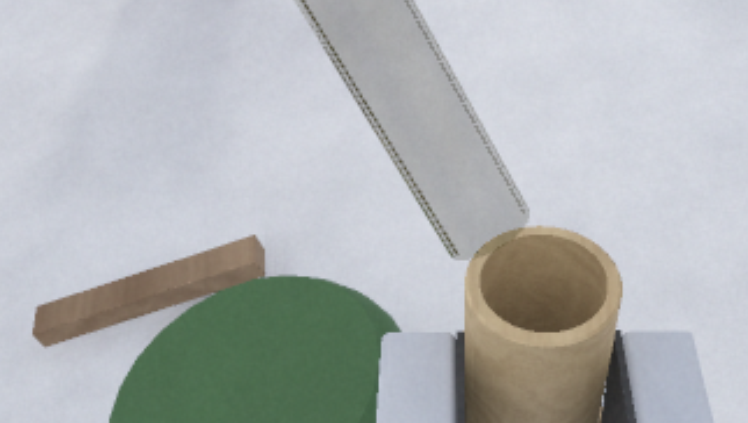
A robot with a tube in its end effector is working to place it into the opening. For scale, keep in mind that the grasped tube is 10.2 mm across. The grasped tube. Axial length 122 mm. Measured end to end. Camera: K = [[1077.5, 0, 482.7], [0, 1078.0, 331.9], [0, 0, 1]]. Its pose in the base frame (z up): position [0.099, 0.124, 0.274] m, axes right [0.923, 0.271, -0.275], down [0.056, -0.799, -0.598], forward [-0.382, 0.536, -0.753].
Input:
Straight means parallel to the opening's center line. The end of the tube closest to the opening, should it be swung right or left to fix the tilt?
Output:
It should be swung left.

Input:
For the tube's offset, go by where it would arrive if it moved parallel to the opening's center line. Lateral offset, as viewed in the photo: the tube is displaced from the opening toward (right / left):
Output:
Left

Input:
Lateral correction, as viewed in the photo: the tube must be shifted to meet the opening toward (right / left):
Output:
Right

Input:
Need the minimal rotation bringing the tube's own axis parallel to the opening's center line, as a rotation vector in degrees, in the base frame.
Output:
[8, 33, -5]

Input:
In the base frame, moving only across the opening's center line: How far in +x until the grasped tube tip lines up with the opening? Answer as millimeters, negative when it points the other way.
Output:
+5.4

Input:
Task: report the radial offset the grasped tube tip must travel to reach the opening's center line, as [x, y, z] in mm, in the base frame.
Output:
[5.4, 5.6, -2.0]

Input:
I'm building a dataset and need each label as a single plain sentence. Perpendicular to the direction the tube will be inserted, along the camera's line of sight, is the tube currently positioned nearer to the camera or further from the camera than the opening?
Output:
It is positioned nearer to the camera.

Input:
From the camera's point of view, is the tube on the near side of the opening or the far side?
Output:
The near side.

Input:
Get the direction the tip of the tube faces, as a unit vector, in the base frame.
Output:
[0.28, -0.20, -0.94]

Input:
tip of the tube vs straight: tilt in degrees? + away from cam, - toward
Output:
-17°

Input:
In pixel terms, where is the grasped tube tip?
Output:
(489, 231)

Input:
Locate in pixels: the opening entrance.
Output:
(543, 281)

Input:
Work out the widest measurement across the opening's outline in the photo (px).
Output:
129 px

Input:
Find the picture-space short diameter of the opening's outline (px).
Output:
98 px

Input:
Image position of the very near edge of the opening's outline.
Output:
(541, 332)

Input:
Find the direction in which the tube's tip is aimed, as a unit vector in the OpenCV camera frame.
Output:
[0.46, 0.74, 0.49]

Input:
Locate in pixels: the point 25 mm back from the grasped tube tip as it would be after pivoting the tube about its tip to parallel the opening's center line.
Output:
(495, 46)

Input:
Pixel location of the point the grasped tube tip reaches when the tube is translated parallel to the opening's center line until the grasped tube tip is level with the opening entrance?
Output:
(486, 305)

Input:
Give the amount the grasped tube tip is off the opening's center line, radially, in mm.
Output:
8.0 mm
